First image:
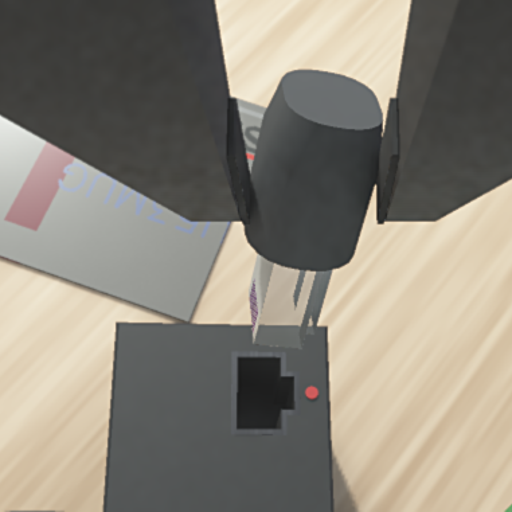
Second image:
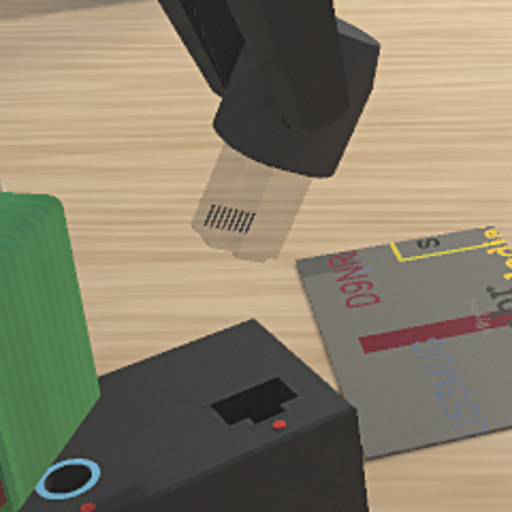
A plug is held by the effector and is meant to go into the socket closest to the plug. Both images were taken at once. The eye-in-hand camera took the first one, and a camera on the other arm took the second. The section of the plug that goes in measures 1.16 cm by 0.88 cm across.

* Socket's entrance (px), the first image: (258, 392)
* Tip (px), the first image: (273, 320)
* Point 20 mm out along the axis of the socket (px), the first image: (268, 348)
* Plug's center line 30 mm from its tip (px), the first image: (322, 134)
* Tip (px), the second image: (233, 243)
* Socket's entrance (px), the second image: (254, 400)
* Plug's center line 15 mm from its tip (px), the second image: (272, 152)
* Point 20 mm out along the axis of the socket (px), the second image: (235, 293)
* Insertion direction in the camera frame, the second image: [0.03, 0.85, 0.53]
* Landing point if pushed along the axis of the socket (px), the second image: (261, 398)
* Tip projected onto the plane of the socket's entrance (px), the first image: (259, 385)
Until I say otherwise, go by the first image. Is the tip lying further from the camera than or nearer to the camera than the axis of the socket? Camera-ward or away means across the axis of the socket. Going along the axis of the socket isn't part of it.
Further
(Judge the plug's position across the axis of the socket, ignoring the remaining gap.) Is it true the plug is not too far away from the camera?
No
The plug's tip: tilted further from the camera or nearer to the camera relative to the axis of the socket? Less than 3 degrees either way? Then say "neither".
Nearer
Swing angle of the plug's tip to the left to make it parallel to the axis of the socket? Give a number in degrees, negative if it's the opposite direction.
-1.7
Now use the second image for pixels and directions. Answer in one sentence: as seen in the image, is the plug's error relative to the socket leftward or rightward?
Its error is rightward.
